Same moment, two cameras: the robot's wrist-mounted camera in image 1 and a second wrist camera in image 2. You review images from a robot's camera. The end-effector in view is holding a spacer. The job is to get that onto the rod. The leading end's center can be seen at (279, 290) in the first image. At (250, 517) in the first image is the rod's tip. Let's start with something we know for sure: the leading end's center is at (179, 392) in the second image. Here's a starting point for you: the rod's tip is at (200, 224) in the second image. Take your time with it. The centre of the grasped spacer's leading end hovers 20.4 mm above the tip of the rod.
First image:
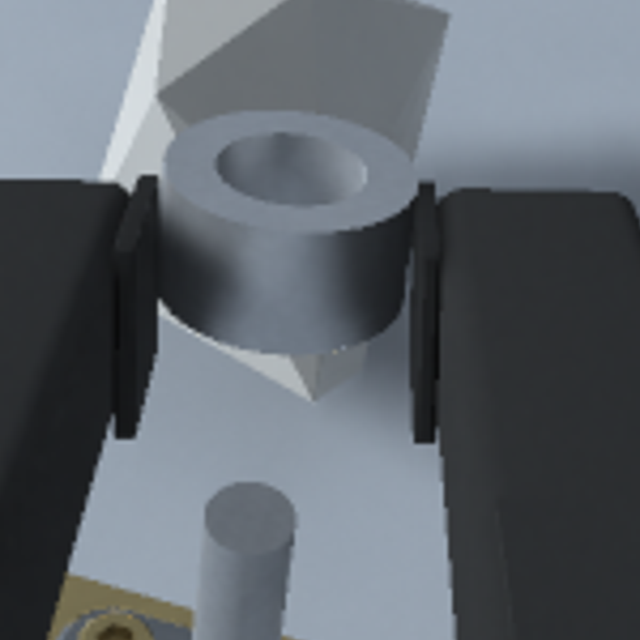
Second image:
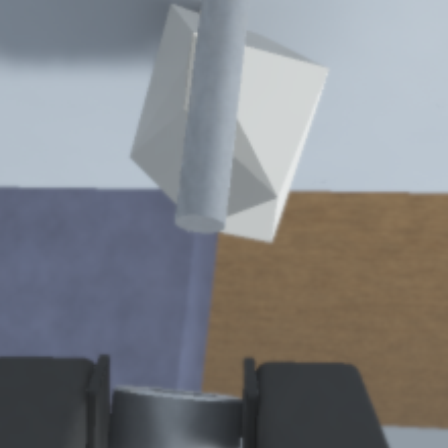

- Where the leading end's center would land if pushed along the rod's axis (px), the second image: (198, 226)
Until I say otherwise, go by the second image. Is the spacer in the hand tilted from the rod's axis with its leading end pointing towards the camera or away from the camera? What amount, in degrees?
Towards, 15°
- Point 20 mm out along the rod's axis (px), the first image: (274, 304)
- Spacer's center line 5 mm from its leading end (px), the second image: (174, 436)
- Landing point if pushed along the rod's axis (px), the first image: (254, 508)
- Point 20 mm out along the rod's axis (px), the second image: (181, 387)
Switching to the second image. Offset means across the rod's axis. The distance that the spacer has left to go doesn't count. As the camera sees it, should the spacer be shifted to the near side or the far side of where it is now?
the near side
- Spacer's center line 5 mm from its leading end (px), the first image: (286, 218)
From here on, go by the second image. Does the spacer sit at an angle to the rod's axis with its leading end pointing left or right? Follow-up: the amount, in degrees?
Left, 1°
